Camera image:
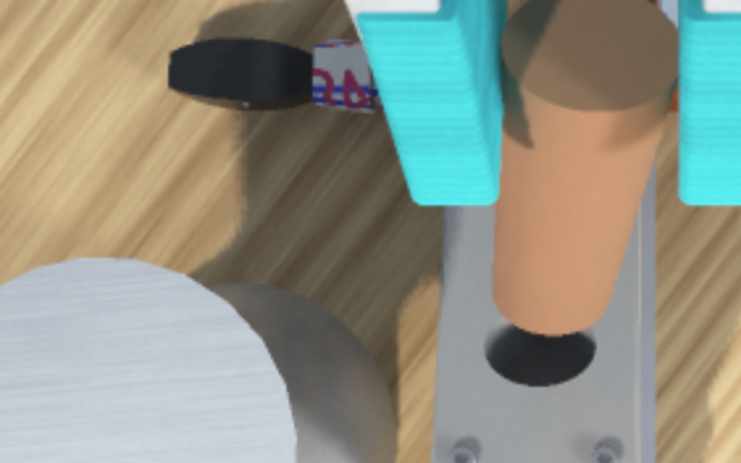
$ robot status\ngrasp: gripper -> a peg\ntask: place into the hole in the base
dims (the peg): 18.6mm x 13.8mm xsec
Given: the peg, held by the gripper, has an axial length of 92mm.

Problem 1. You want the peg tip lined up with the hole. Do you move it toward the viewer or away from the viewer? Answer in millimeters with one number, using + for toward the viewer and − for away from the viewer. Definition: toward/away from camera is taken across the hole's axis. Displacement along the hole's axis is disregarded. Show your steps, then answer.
Tip at (551, 292), hole at (540, 346)
Gap along the axis ≈ 29.4 mm
Pushed straight in, it lands at (563, 351)
Its miss has a component of 10.6 px toward the viewer
Scale that way ≈ 5.41 px/mm
Offset = 10.6 / 5.41 = 2.0 mm
Final answer: -2.0
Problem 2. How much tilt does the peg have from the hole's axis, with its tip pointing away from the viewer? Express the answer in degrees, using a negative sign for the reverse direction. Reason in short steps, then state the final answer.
Tip at (551, 292)
50 mm back along its center line: (569, 187)
If it were straight, that would be at (524, 154)
The difference has a component of 39.8 px toward the viewer
At about 7.16 px/mm, that's 39.8 / 7.16 = 5.6 mm
Its rear end leans asin(5.6 / 50) = 6° that way, so its tip points away from the viewer
Final answer: 6
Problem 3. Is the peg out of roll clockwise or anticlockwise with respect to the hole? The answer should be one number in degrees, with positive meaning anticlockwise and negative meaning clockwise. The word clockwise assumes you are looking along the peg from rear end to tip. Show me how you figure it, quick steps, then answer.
Across its tip, its midline runs from (493, 290) to (609, 294)
Matched to the hole, that would run from (493, 290) to (609, 294)
So it's rolled about 0°
Final answer: 0
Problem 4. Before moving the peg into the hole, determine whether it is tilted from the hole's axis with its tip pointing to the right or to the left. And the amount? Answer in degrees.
5° left
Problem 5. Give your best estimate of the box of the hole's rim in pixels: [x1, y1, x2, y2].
[484, 306, 595, 386]
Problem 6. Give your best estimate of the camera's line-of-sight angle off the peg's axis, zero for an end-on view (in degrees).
16
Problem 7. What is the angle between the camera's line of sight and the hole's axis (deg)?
19
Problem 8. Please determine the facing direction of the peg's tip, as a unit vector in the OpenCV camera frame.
[-0.12, 0.24, 0.96]
